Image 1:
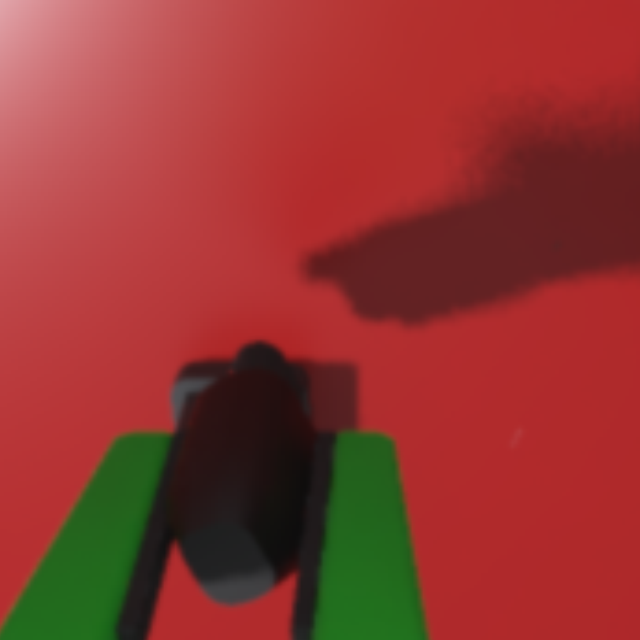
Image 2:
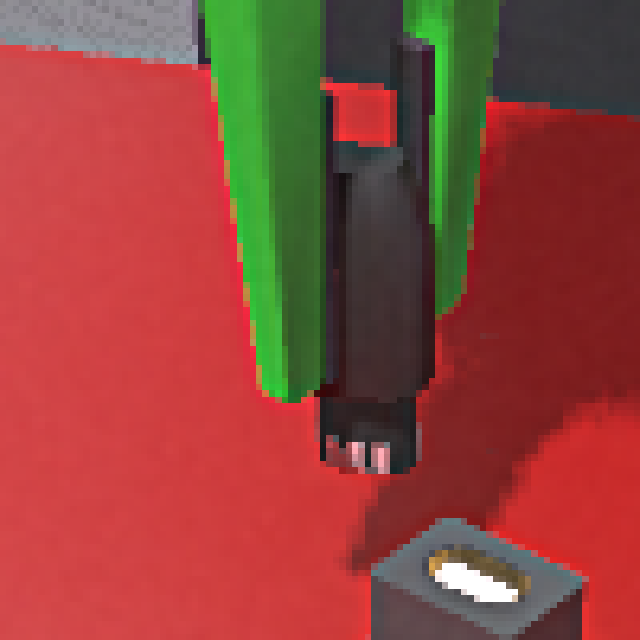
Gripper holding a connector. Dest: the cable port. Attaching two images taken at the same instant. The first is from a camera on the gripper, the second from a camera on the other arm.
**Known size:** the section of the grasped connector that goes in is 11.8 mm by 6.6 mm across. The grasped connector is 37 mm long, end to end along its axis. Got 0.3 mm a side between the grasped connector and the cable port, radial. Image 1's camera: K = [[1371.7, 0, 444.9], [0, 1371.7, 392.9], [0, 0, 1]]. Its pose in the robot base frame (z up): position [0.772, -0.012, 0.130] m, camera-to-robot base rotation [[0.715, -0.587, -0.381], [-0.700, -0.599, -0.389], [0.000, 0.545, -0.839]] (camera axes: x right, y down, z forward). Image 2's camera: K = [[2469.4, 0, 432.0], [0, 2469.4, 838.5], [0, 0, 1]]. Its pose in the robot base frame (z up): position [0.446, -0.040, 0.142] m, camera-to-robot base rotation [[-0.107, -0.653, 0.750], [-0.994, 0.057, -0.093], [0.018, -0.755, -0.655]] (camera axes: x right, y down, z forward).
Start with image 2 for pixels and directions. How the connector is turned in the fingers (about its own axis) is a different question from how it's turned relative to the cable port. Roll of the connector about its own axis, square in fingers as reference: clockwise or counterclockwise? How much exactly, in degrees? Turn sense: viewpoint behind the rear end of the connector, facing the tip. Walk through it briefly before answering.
Across its tip, its midline runs from [321, 452] to [416, 464]
Square in the fingers, that would run from [330, 443] to [407, 473]
So it's rolled about 23° counterclockwise
Answer: counterclockwise, 23°
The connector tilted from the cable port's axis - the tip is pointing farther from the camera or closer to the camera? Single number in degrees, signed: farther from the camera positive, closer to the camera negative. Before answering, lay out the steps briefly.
If it were straight, the connector would be seen about 58° from end-on
It's seen about 59° from end-on
Its rear end leans 59 - 58 = 1° farther from the camera, so its tip points closer to the camera
Answer: -1
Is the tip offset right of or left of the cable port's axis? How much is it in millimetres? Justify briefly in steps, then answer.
Tip at [368, 458], cable port at [477, 575]
Gap along the axis ≈ 3.4 mm
Pushed straight in, it lands at [368, 483]
Its miss has a component of 110.8 px left
Scale that way ≈ 8.7 px/mm
Offset = 110.8 / 8.7 = 12.7 mm
Answer: left, 12.7 mm
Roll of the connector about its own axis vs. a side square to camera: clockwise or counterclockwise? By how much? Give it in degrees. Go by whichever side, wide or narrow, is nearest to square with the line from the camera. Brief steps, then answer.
Across its tip, its midline runs from [321, 452] to [416, 464]
Square to the camera, that would run from [319, 460] to [418, 456]
So it's rolled about 18° clockwise
Answer: clockwise, 18°
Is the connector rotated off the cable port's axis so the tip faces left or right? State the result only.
right
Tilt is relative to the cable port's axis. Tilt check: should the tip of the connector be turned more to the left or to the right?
left
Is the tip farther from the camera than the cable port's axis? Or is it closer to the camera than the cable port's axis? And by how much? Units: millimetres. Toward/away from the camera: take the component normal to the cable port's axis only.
farther, 18.5 mm
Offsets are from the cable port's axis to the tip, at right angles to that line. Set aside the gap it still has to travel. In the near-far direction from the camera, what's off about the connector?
It's too far from the camera.
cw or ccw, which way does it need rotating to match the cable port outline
cw
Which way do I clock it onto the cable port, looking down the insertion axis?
Clockwise
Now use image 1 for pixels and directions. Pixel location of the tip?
[270, 380]
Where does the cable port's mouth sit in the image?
[233, 501]
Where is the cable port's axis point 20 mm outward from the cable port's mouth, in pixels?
[212, 601]
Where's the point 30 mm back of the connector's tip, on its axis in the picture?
[237, 523]
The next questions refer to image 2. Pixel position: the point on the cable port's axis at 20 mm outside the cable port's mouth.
[483, 420]
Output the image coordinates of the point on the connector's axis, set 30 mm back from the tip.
[359, 219]
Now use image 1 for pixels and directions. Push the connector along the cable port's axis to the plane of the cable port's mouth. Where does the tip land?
[273, 365]
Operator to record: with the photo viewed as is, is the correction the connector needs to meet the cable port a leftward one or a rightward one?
Leftward
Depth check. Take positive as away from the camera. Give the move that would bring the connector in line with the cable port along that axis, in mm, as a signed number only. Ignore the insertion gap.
+22.4
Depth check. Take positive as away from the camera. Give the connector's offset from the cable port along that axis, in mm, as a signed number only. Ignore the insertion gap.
-22.4
